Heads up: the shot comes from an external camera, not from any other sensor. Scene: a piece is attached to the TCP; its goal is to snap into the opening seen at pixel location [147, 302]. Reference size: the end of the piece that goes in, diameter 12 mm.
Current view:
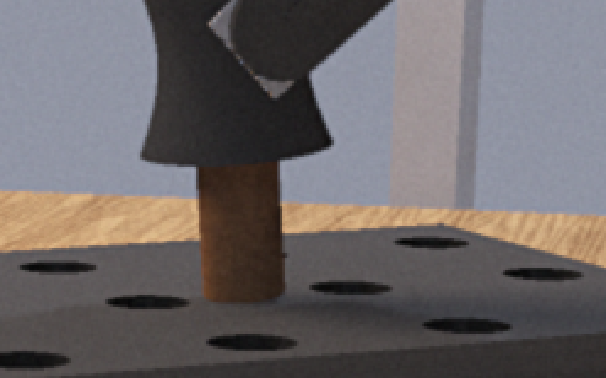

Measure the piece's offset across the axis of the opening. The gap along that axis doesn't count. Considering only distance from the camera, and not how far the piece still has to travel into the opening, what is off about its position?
It is too far from the camera
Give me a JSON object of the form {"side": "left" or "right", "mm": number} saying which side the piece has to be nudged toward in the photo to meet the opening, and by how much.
{"side": "left", "mm": 13.9}
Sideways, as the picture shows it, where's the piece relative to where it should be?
Too far right
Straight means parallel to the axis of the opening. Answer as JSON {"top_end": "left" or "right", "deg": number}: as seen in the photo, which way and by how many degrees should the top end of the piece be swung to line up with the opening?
{"top_end": "right", "deg": 5}
